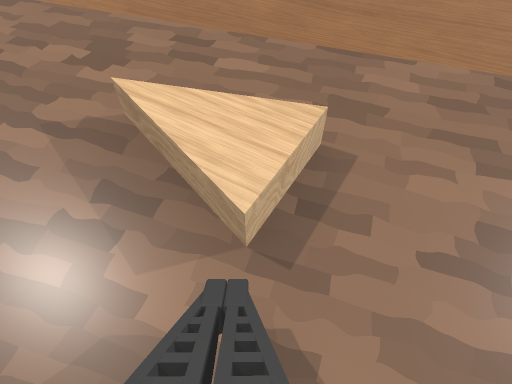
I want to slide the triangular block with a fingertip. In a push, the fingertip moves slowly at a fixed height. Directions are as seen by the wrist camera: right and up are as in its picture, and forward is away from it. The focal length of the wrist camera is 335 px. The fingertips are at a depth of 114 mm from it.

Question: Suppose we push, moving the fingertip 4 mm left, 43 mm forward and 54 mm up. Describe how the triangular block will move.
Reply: It slides, and turns counterclockwise by about 25° (seen from above).

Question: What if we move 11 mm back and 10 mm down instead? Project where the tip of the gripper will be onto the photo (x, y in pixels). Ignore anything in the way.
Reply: (224, 333)

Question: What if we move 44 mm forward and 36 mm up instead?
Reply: (235, 187)

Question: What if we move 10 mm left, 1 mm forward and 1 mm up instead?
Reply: (199, 288)

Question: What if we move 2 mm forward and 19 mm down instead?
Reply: (228, 345)
